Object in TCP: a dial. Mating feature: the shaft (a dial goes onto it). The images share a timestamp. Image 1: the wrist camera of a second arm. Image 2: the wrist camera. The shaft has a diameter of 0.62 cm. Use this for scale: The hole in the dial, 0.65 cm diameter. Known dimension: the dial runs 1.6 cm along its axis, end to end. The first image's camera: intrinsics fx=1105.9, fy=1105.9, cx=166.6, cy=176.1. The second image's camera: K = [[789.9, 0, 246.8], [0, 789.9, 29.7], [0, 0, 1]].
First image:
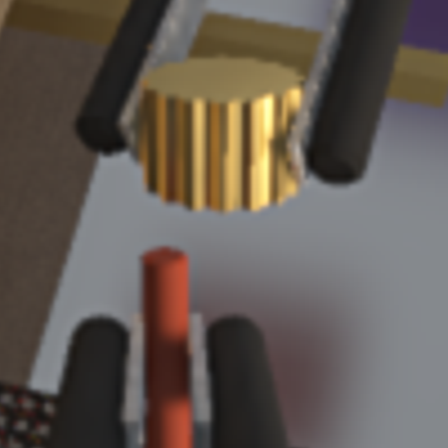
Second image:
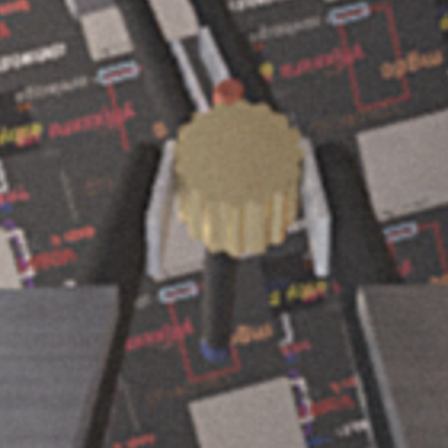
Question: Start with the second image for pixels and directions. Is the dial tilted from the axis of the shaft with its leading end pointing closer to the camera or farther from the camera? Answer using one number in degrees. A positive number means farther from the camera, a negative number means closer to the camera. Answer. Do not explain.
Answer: -3
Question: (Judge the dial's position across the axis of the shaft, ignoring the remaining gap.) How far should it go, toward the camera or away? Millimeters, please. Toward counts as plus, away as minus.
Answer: -28.9 mm
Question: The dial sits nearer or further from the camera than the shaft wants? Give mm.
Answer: Nearer, 28.9 mm.
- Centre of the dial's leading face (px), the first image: (221, 181)
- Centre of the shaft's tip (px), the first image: (163, 254)
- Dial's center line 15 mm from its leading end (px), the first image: (222, 87)
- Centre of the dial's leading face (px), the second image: (238, 201)
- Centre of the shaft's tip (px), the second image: (229, 88)
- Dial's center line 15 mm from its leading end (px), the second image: (238, 155)
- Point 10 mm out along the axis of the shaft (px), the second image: (230, 59)
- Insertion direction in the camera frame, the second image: [-0.05, 0.67, 0.74]
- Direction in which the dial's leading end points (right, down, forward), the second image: [-0.01, 0.71, 0.70]
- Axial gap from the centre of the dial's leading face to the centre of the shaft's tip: 1.0 mm
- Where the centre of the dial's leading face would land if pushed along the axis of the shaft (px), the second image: (238, 203)
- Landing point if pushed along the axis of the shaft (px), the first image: (221, 187)
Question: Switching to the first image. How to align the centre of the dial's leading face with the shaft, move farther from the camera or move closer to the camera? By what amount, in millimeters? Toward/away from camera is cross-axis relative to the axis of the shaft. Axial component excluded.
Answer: Closer, 27.9 mm
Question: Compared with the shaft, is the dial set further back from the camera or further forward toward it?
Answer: Further back
